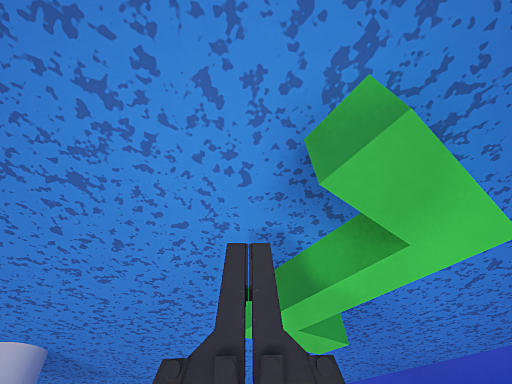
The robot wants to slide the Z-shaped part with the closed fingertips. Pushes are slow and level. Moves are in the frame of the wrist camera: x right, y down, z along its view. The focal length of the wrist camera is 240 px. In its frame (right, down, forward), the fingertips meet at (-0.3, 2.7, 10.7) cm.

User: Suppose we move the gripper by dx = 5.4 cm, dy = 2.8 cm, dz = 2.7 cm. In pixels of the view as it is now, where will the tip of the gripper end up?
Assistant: (346, 290)

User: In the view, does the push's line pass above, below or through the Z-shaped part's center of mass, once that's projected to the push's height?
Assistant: Through it

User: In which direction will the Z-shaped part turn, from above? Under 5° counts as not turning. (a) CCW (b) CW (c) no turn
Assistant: c

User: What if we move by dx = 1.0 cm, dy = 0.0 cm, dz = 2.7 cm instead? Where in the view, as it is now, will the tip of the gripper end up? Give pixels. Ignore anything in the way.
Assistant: (268, 240)

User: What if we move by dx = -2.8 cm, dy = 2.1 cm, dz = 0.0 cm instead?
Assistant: (185, 300)

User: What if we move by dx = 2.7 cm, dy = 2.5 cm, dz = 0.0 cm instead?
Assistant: (309, 310)
